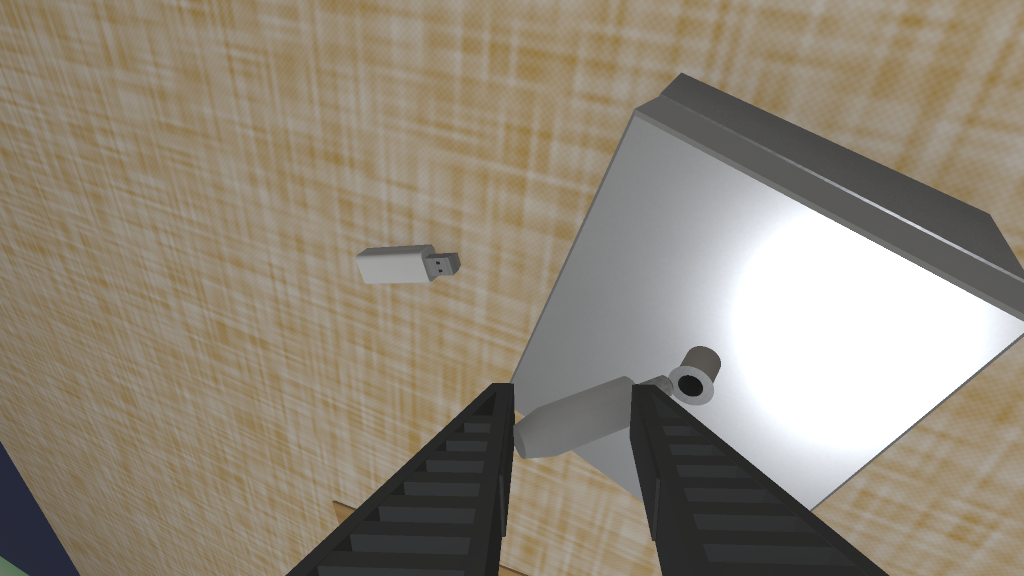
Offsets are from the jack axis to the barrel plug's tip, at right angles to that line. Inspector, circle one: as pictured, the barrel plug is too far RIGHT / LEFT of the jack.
Left

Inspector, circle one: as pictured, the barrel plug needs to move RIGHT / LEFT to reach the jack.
Right

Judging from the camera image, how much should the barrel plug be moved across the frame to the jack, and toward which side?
5 mm toward the right

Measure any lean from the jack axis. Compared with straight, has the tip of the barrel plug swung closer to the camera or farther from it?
closer

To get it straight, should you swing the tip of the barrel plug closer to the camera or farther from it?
farther

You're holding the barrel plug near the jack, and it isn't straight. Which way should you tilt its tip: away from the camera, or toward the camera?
away

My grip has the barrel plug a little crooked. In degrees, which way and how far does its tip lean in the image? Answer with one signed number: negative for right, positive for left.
-31.8°

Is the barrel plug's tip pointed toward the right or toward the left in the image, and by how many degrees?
Toward the right, 31.8°
